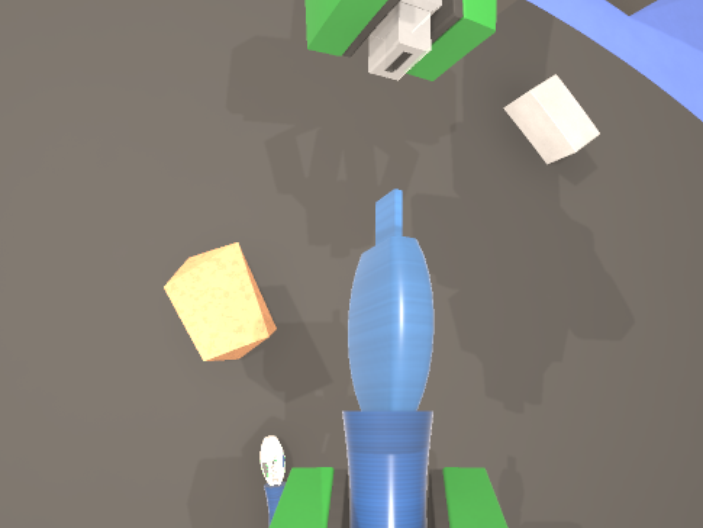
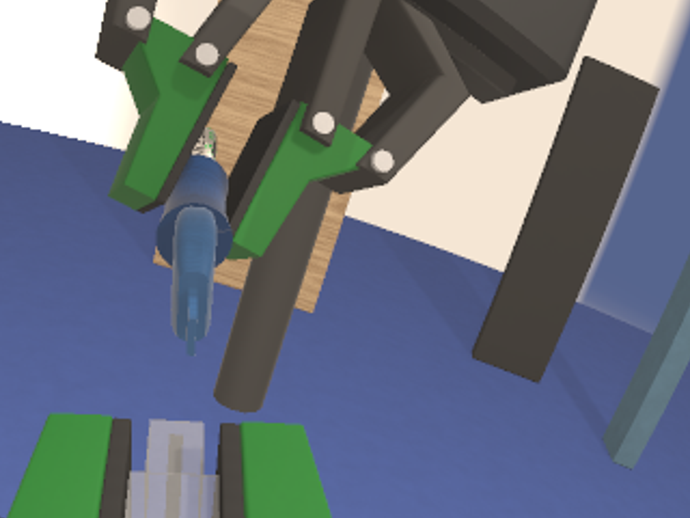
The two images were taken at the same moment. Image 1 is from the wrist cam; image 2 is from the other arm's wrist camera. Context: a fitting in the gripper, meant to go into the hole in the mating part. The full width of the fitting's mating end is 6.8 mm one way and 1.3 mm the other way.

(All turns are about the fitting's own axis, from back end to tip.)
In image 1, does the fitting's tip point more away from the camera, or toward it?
away
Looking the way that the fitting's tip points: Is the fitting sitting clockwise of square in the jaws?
yes
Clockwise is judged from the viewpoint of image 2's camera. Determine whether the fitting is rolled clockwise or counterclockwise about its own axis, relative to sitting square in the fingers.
counterclockwise
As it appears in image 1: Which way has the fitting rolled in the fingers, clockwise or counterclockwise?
clockwise
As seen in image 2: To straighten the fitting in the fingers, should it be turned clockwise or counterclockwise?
clockwise
